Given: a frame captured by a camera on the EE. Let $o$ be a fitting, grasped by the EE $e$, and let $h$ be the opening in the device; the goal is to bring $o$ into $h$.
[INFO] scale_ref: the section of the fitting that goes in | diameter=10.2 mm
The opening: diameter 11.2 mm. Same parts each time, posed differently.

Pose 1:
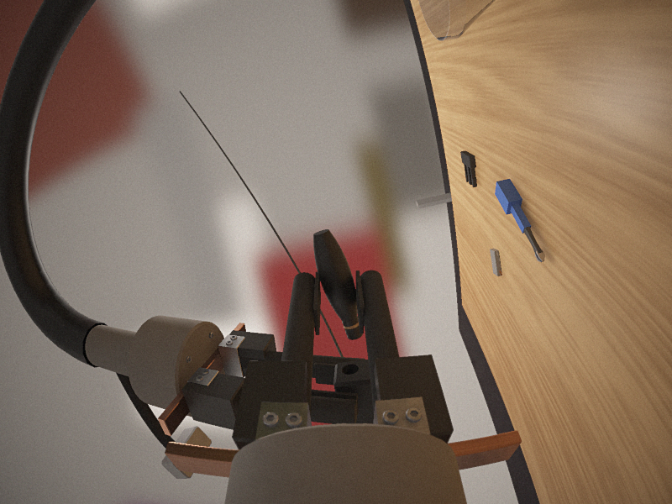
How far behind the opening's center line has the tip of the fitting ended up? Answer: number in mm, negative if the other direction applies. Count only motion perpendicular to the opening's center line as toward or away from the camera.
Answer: 4.0

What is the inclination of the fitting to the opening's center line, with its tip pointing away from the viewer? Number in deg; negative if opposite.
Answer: -2

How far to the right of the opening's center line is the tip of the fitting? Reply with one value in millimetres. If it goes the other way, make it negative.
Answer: 7.0

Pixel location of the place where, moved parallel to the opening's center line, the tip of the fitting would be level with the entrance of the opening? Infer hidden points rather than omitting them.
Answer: (360, 363)

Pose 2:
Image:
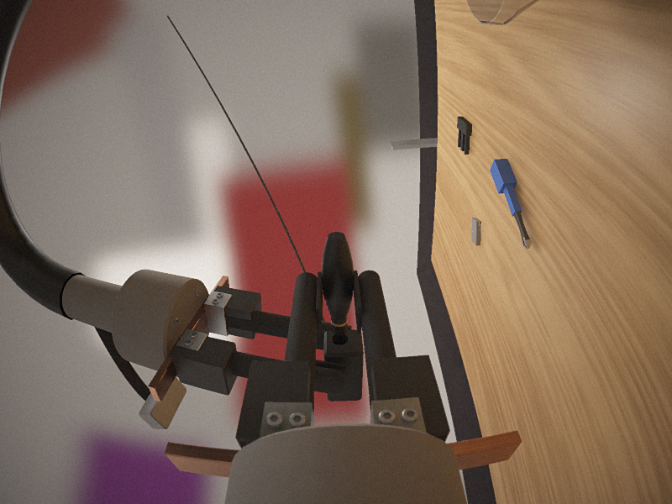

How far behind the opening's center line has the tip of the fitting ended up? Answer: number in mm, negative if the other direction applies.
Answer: 0.0

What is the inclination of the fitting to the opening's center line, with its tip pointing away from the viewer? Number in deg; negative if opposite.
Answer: 0

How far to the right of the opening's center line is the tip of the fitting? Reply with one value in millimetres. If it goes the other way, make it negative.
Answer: 0.0

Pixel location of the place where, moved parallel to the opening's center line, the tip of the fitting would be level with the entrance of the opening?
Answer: (339, 339)

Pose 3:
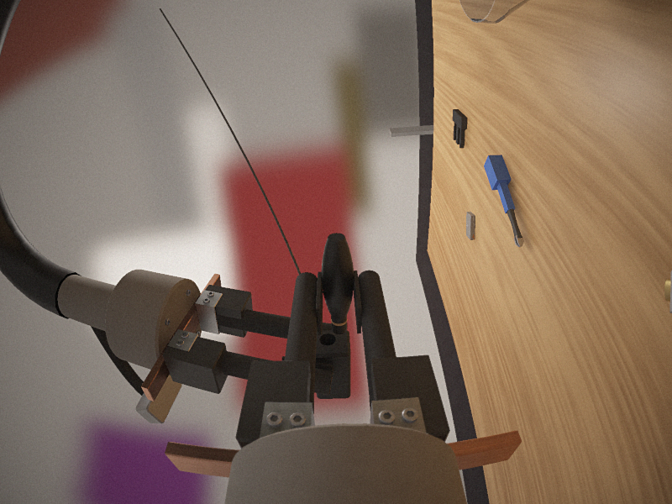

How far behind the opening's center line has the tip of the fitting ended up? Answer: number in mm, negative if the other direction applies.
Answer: -0.4

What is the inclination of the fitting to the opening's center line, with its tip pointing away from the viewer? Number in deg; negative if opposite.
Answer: 0

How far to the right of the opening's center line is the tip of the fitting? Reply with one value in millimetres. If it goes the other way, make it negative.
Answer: 8.2

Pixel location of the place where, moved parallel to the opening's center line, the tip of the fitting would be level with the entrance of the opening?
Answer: (339, 339)

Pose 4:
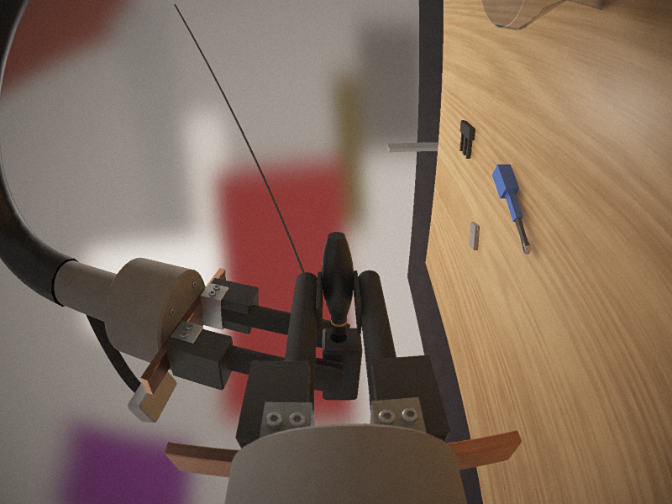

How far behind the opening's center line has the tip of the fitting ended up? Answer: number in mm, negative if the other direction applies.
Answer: 1.7

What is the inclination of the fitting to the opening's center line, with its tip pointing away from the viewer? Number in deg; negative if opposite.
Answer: 0

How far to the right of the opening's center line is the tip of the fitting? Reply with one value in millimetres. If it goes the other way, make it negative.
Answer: 0.5

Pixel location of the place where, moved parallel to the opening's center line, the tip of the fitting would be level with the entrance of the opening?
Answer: (339, 335)

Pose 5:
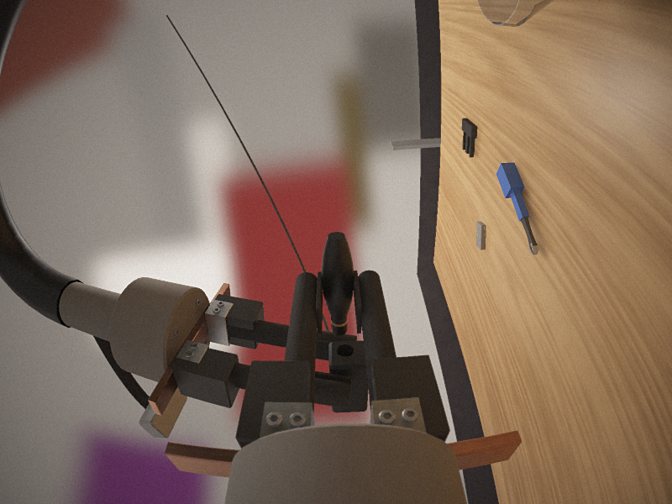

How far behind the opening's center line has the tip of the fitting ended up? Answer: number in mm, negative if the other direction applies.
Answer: 9.6

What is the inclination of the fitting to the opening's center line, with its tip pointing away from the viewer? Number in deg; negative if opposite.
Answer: 0

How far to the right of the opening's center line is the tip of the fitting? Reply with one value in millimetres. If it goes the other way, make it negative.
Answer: -3.4

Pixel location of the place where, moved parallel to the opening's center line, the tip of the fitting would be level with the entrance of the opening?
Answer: (339, 340)

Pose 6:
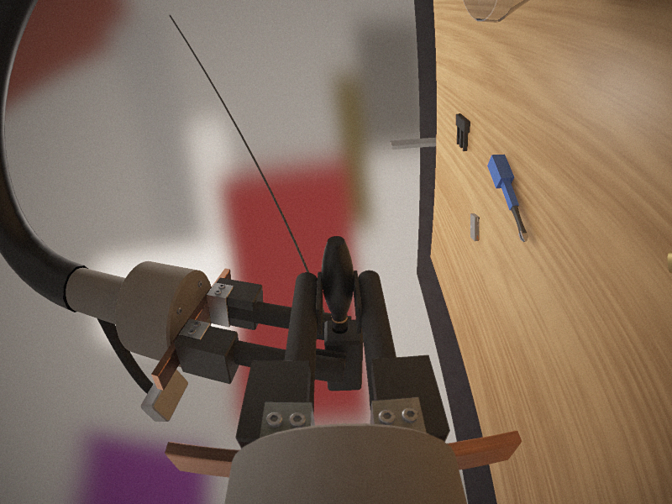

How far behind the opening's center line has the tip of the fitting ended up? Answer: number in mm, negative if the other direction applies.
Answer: -2.7

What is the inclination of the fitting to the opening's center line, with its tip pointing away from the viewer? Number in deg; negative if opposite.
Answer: 8

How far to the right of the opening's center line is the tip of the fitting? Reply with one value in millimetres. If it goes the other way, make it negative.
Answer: 0.1

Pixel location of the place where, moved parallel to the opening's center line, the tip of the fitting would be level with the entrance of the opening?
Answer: (340, 330)

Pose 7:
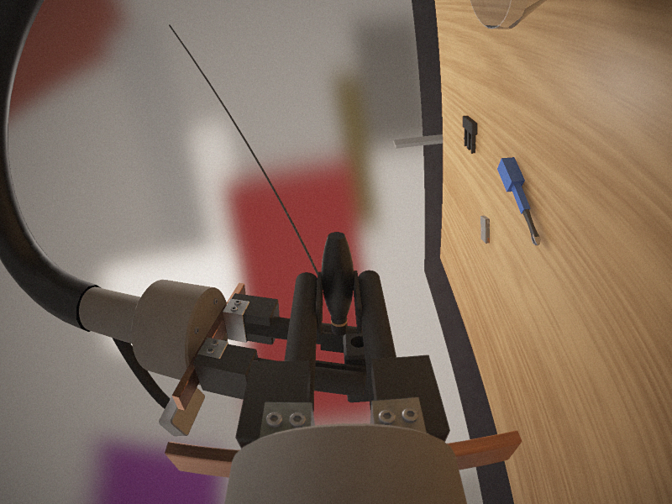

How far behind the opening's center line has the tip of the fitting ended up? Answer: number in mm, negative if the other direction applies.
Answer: -2.0

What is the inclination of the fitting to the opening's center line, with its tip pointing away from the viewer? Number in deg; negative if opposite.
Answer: 0

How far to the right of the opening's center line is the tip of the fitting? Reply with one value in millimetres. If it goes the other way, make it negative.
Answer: -12.4

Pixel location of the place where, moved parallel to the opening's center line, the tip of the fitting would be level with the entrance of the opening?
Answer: (340, 345)

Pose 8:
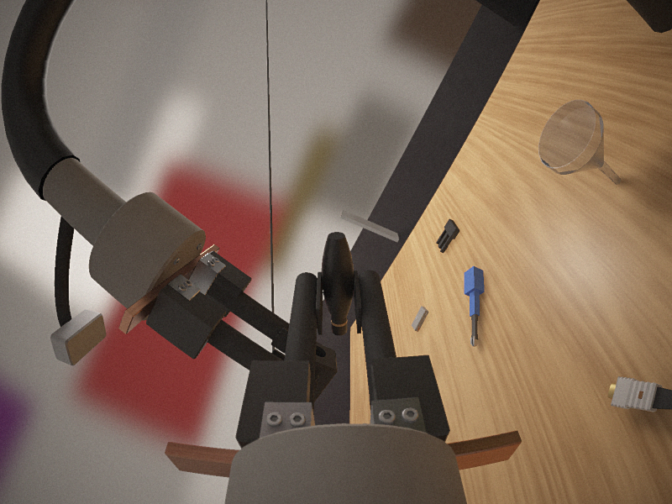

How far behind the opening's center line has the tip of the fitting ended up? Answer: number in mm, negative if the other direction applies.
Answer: -2.2

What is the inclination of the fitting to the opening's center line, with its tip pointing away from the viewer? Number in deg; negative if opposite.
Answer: 21

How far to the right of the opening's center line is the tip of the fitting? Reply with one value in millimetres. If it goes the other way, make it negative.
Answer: 3.8

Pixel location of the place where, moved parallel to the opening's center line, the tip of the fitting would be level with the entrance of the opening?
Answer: (322, 355)
